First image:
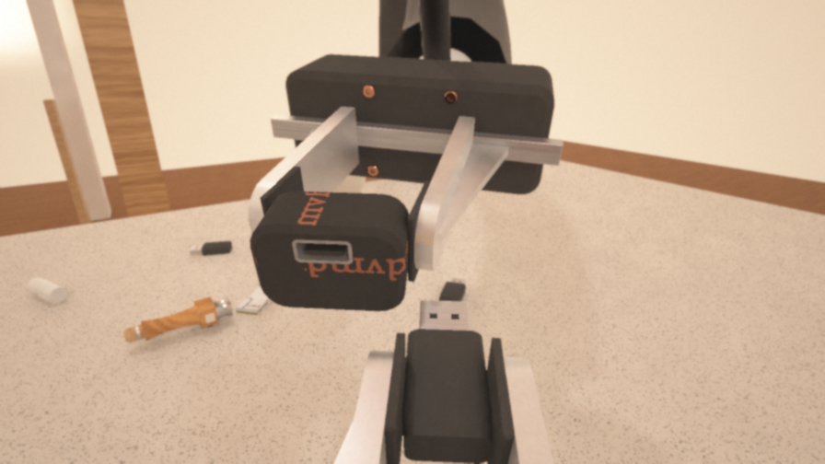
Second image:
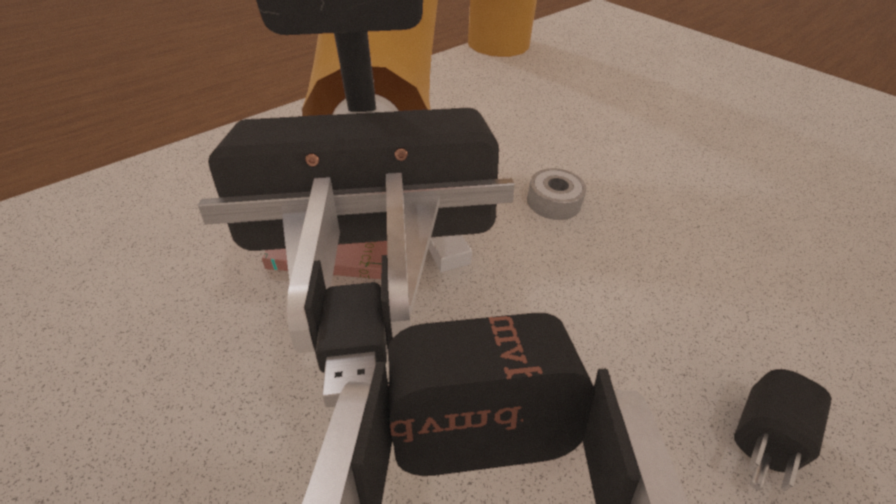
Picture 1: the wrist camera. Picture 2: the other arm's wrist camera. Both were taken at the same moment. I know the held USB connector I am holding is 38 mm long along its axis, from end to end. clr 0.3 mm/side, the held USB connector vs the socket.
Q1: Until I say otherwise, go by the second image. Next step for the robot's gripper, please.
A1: Move the held USB connector 29.7 mm right and 16.0 mm toward the camera. Then push it straight in.

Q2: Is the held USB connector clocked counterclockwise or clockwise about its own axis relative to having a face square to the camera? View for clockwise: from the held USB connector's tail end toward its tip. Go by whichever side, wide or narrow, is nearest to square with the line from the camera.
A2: Clockwise

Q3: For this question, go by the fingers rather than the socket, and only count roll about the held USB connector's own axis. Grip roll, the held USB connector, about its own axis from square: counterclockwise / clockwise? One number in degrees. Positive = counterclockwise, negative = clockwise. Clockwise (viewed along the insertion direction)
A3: 0
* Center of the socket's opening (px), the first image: (322, 252)
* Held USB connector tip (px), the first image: (443, 306)
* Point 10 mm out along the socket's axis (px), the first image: (312, 278)
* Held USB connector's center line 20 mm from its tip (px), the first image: (445, 370)
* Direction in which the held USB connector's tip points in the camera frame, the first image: [0.04, -0.55, 0.83]
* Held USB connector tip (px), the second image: (350, 398)
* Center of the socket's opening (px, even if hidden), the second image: (479, 335)
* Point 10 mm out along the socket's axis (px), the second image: (472, 305)
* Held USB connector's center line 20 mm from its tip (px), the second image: (352, 337)
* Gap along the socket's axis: 0.3 mm
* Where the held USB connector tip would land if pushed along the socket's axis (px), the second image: (350, 399)
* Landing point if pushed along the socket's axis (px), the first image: (443, 306)

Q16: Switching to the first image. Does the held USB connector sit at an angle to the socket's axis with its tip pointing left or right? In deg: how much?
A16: 1° left
